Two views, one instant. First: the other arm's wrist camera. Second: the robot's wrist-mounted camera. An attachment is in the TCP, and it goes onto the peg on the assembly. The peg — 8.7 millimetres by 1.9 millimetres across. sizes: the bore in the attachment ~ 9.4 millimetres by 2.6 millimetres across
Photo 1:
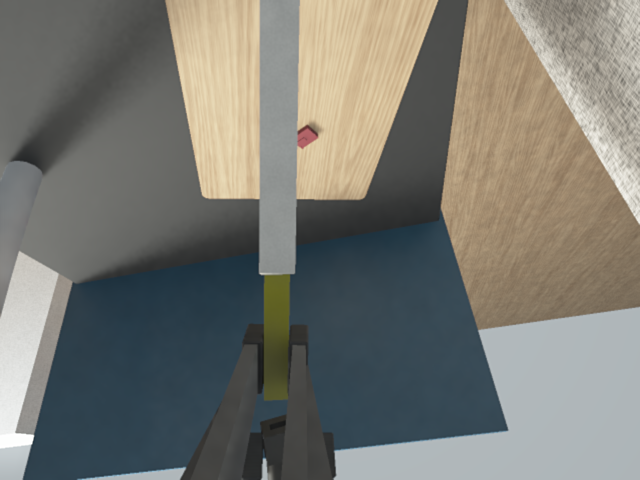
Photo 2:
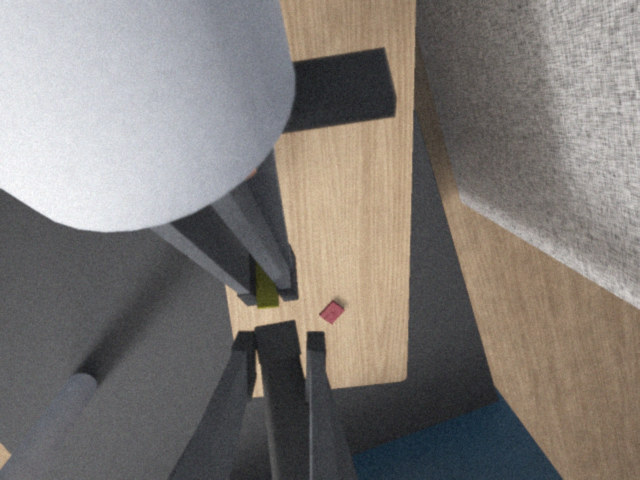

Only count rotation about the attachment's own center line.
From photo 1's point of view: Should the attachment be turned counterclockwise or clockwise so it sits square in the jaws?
Clockwise
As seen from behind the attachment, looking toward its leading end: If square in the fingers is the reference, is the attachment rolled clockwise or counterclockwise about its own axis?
Clockwise
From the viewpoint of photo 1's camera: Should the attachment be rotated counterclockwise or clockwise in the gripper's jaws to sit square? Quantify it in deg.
9° clockwise
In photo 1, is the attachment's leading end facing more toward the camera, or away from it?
Toward
